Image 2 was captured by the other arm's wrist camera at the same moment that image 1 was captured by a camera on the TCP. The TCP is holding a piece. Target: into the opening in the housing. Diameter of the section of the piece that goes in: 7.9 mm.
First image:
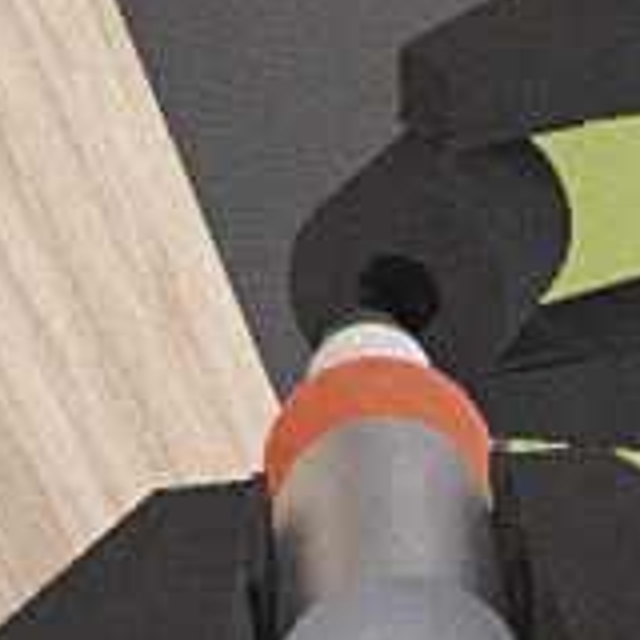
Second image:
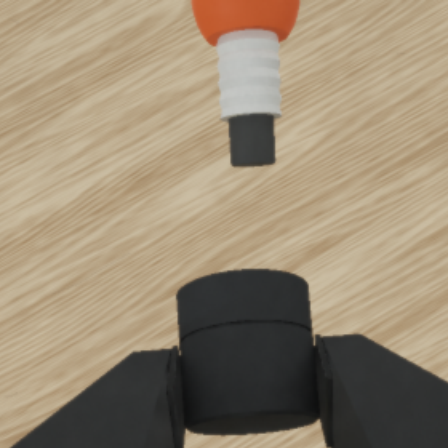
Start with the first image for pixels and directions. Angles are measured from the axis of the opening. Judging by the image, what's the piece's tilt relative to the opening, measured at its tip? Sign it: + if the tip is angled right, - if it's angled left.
-23.1°
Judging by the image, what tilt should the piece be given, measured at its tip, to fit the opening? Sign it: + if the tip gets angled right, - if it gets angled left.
23.1°
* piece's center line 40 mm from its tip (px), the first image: [386, 561]
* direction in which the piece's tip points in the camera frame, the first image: [-0.03, -0.53, 0.85]
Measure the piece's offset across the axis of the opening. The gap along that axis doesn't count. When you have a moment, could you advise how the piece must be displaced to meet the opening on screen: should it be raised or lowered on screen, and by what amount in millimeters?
Lowered, 4.1 mm
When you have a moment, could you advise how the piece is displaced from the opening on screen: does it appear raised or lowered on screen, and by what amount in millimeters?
Raised, 4.1 mm
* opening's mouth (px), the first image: [395, 298]
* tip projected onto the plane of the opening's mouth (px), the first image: [443, 266]
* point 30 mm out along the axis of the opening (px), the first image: [277, 424]
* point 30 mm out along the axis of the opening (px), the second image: [230, 137]
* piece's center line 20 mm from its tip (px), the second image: [247, 37]
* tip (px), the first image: [366, 351]
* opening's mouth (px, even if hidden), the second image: [242, 293]
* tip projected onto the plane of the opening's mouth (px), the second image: [262, 281]
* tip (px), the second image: [253, 164]
